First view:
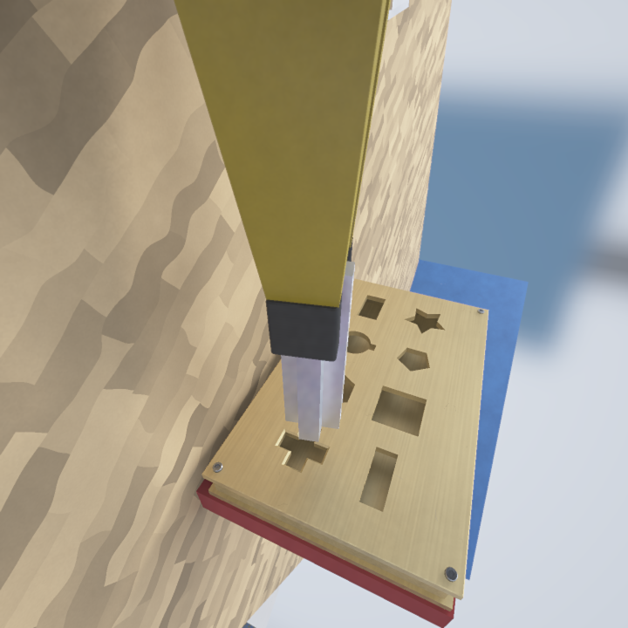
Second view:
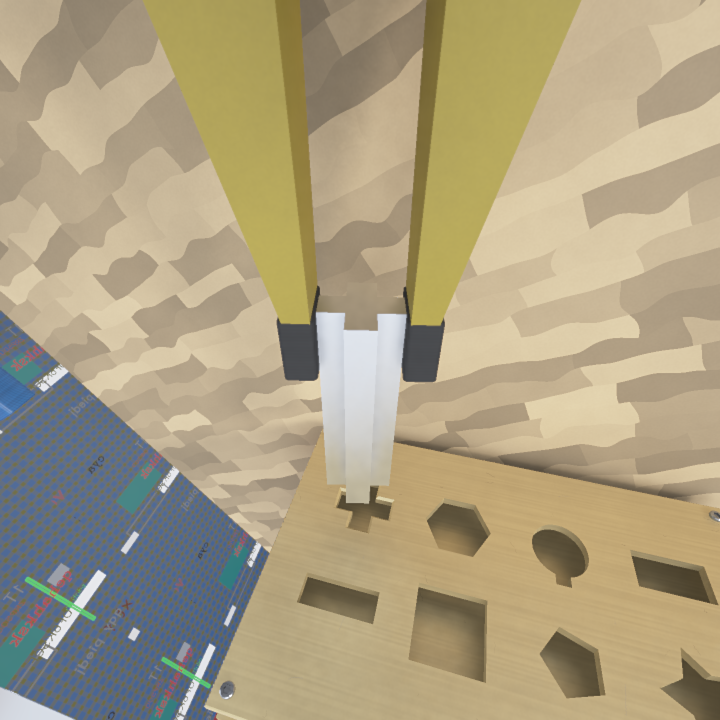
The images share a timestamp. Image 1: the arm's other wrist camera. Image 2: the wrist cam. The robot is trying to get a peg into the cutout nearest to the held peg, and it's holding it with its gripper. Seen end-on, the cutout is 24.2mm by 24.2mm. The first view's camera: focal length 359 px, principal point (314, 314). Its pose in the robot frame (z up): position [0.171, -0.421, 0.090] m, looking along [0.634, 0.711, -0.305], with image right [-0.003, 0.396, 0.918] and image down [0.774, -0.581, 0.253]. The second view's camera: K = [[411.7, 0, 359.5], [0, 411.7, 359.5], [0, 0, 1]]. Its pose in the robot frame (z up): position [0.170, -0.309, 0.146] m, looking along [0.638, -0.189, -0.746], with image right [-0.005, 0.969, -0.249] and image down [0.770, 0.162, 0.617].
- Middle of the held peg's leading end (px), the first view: (313, 416)
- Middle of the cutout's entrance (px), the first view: (302, 446)
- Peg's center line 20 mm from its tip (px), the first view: (314, 388)
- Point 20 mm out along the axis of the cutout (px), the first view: (301, 423)
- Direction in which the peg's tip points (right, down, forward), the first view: [-0.01, 0.78, 0.63]
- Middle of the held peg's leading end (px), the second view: (358, 475)
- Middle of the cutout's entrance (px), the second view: (364, 503)
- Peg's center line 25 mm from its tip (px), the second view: (359, 434)
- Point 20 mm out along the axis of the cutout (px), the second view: (364, 477)
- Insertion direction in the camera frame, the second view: [0.00, 0.77, 0.64]
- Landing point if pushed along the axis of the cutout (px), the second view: (358, 516)
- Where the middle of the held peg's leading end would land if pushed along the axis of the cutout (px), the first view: (313, 452)
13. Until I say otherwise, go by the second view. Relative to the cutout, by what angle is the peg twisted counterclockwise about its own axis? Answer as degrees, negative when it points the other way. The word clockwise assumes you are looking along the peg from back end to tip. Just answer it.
13
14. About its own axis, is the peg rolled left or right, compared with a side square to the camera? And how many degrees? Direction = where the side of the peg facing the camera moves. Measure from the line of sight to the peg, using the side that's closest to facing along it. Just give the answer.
0°
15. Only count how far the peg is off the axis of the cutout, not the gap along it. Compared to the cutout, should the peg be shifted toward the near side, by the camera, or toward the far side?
Toward the far side, 6.2 mm.
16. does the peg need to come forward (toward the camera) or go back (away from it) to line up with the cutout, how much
back, 6.2 mm
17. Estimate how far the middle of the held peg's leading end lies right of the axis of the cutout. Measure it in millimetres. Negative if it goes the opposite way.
-2.6
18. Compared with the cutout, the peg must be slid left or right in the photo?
Right
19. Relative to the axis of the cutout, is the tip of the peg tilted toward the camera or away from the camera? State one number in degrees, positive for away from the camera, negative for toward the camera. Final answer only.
0
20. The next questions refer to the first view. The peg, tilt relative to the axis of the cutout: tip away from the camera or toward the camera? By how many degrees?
0°
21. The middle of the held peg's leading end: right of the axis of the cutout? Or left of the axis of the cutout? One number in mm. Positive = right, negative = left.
5.5
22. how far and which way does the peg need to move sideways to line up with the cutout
5.5 mm left
